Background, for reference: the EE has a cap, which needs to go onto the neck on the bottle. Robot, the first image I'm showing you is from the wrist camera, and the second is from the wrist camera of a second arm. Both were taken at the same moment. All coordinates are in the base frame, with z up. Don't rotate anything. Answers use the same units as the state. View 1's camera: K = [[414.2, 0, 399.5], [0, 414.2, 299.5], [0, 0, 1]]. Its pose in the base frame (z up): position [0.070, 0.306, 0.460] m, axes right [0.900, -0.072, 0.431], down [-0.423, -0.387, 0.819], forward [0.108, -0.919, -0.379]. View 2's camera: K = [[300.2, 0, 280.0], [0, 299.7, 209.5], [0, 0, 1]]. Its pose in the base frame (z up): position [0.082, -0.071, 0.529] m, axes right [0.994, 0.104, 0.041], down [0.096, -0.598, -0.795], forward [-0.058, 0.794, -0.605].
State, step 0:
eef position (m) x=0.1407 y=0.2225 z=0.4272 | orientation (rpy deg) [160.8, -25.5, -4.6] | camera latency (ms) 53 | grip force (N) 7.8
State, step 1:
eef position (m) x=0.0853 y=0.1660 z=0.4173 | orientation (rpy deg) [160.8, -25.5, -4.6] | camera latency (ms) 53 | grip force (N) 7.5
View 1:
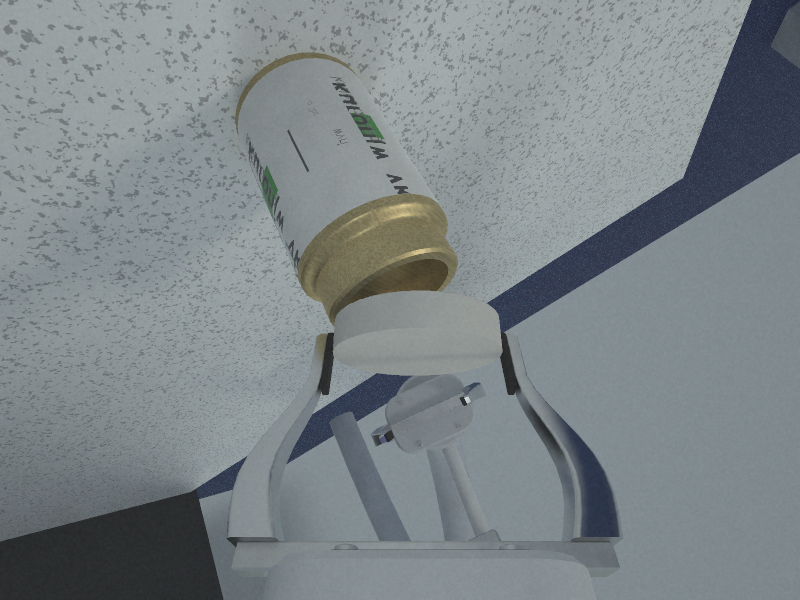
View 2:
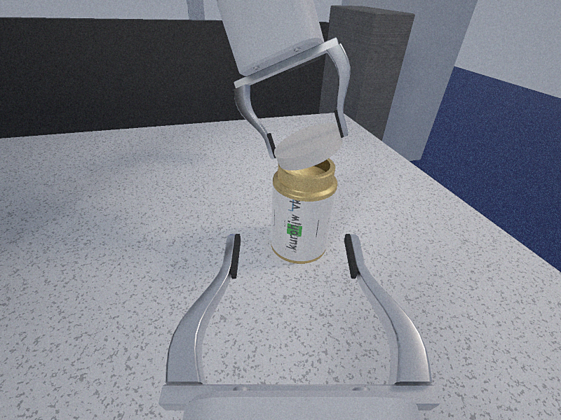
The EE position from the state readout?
x=0.0853 y=0.1660 z=0.4173

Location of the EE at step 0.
x=0.1407 y=0.2225 z=0.4272
